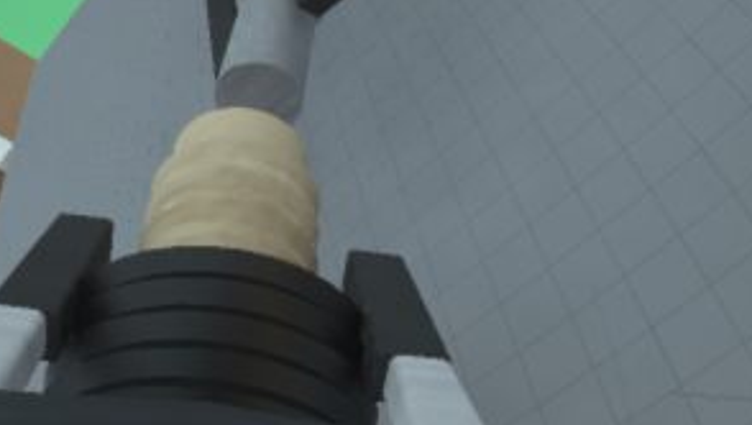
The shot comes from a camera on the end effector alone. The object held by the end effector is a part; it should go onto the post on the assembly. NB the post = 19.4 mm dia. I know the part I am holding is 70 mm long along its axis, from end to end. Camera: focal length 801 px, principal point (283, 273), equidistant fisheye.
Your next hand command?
Tilt the part's tail end 4° left, pivoting on its leading end. Move the part 0.7 mm right and 2.5 mm away from the camera. Then slide it straight on.
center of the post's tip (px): (258, 99)
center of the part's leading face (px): (240, 160)
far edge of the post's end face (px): (250, 133)
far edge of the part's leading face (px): (230, 207)
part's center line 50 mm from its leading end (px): (213, 378)
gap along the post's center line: 23.4 mm
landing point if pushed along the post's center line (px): (257, 90)
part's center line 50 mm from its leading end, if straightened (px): (192, 376)
